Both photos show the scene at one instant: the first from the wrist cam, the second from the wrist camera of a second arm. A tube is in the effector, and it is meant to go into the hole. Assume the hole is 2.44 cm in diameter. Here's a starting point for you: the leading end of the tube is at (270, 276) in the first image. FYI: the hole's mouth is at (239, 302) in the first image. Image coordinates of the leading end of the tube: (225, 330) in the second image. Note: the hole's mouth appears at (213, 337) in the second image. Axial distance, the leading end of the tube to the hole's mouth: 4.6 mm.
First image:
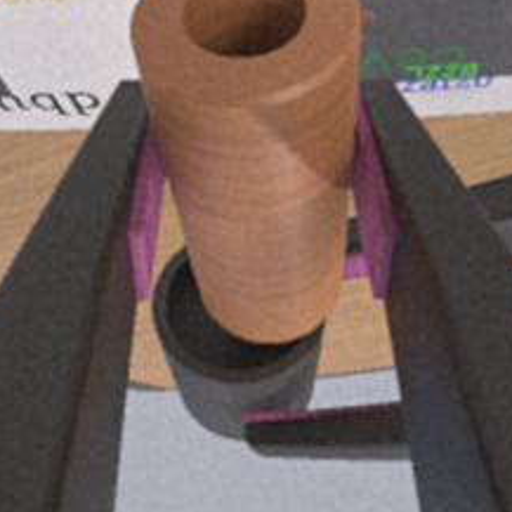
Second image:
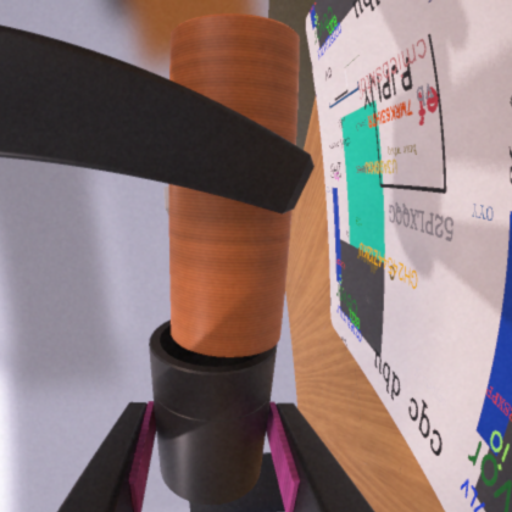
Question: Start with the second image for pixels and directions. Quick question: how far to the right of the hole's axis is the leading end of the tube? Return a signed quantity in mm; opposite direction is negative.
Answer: +2.7
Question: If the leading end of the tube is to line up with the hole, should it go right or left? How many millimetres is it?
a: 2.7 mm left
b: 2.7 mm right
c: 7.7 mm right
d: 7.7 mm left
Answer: a
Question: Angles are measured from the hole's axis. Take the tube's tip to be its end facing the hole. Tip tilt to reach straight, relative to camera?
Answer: 2° away from the camera.
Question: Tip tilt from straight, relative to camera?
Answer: 2° toward the camera.
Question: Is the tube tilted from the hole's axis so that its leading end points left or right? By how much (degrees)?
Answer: 0 degrees
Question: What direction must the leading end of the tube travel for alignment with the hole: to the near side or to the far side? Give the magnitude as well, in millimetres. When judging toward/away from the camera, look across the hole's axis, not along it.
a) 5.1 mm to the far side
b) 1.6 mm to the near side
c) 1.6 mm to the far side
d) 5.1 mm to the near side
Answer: a
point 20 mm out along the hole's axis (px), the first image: (234, 247)
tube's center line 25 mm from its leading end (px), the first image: (262, 197)
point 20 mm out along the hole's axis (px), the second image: (215, 252)
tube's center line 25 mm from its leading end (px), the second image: (230, 211)
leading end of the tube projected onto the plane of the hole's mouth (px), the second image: (225, 349)
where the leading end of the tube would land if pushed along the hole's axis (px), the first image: (270, 288)
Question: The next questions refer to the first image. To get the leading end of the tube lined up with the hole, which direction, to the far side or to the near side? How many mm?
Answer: 2.4 mm to the near side
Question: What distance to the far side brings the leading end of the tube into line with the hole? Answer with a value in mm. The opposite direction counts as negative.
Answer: -2.4
